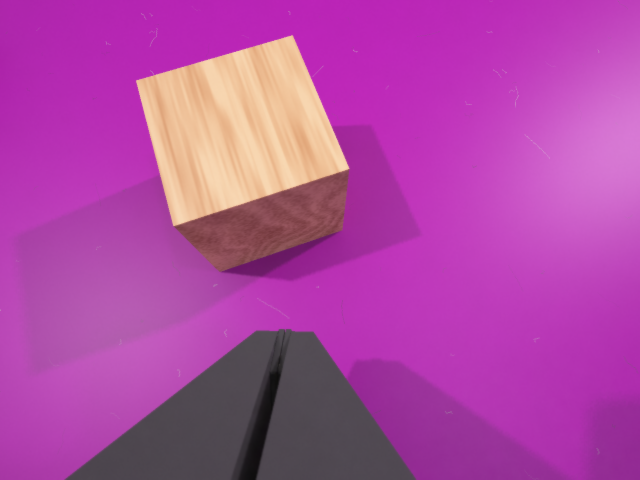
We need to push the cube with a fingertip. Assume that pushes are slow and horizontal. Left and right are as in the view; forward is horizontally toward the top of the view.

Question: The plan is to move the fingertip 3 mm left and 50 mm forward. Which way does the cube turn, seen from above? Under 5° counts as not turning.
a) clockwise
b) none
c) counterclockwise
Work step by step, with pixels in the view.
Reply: The push goes from [285, 349] to [278, 162].
In the view, it goes mostly up.
The center of mass is at [252, 165]. Projected to the push's height, it's at [242, 136].
The push's line passes right of the center of mass.
Pushing up, right of the center of mass, turns it counterclockwise.
Answer: c

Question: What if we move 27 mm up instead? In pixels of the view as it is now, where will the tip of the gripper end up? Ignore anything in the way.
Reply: [271, 338]

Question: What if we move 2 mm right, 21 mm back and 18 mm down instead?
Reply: [296, 434]

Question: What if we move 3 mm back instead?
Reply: [285, 362]

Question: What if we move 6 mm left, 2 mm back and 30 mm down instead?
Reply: [276, 363]

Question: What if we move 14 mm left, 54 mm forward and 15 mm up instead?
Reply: [228, 120]

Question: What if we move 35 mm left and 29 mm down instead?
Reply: [181, 355]

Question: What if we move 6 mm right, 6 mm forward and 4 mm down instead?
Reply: [310, 326]
